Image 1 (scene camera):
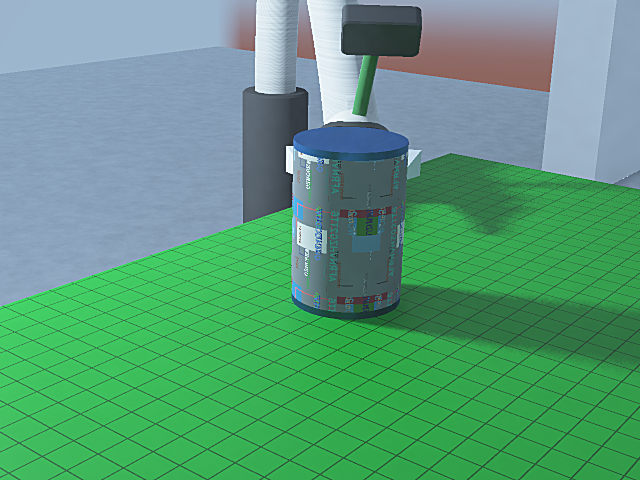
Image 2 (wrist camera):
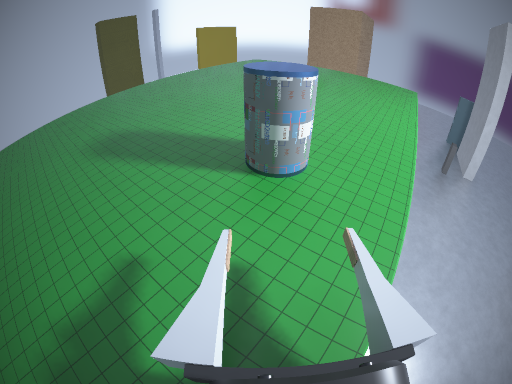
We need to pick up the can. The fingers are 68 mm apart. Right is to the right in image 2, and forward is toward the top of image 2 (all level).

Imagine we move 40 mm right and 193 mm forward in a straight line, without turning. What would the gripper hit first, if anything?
The can
